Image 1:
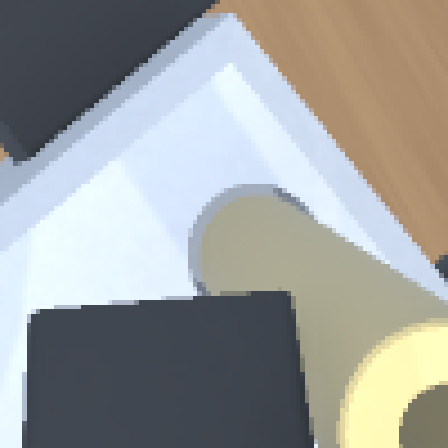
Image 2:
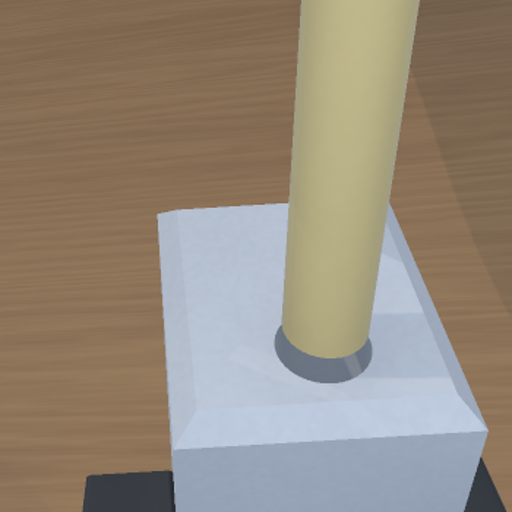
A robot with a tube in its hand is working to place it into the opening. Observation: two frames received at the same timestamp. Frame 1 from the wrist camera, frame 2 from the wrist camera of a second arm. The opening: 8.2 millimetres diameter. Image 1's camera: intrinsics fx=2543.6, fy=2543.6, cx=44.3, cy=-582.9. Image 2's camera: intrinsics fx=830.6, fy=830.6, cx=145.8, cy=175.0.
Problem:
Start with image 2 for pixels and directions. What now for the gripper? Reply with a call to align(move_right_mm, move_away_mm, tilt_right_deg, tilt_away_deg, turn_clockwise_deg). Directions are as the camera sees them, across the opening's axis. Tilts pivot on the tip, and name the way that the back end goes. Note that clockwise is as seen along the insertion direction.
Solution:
align(0.0, 0.0, 0, 0, 0)
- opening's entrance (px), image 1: (256, 254)
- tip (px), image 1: (259, 258)
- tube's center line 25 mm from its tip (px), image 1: (305, 301)
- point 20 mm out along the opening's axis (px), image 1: (290, 287)
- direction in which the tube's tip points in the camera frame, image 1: [-0.01, 0.24, 0.97]
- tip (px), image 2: (325, 325)
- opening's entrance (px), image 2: (322, 345)
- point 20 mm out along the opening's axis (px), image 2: (343, 152)
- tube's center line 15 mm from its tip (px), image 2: (340, 181)
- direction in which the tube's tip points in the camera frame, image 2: [0.05, 0.80, 0.59]
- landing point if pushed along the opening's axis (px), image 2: (322, 345)
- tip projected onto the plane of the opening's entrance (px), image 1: (256, 254)
